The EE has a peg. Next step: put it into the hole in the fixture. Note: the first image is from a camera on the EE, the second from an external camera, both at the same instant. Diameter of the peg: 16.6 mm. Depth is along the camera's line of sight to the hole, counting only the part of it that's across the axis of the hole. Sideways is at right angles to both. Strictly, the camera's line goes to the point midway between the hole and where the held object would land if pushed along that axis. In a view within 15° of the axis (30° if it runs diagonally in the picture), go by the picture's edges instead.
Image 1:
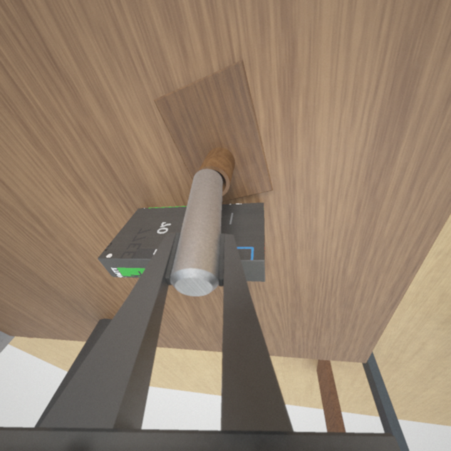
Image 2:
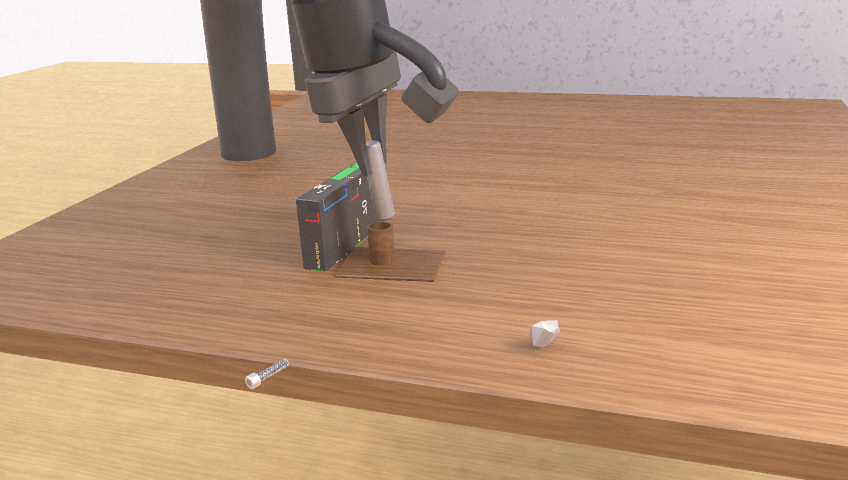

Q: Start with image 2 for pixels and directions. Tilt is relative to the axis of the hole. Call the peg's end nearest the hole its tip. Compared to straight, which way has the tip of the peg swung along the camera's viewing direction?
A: Away from the camera

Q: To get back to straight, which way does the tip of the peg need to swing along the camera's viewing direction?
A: Toward the camera

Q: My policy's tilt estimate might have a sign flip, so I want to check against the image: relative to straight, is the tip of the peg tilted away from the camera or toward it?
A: The tip is tilted away from the camera.

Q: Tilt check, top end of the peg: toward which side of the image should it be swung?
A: Right

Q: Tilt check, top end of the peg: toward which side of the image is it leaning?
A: Left

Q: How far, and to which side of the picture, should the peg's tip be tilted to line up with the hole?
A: 8° to the left

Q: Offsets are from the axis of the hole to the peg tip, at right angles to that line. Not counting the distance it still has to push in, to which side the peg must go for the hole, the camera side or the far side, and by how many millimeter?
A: To the far side, 3.4 mm.

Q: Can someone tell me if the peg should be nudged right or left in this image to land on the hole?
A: It should be nudged left.
